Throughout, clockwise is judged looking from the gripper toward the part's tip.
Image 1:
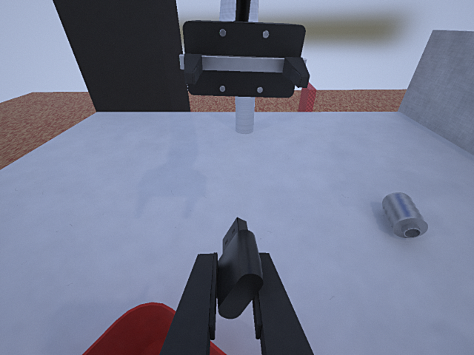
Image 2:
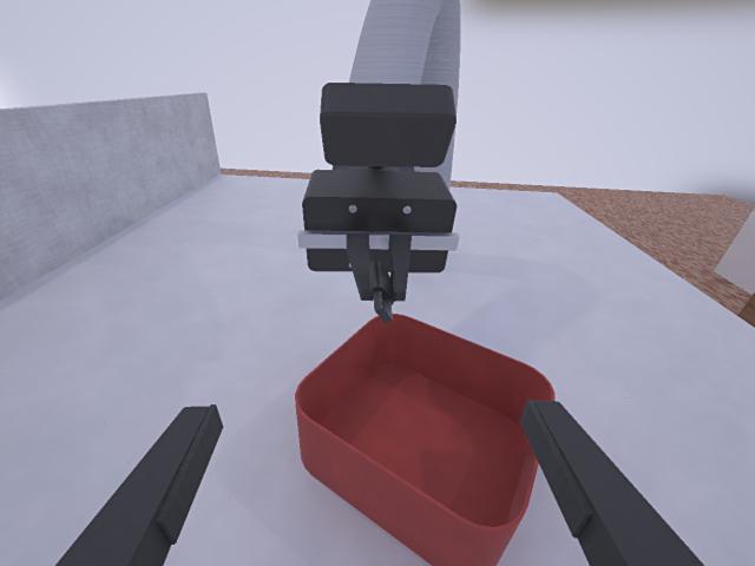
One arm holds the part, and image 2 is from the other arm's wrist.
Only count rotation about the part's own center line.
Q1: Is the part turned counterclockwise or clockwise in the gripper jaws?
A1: Clockwise
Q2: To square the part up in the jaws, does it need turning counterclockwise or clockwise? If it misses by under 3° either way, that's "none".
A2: Counterclockwise
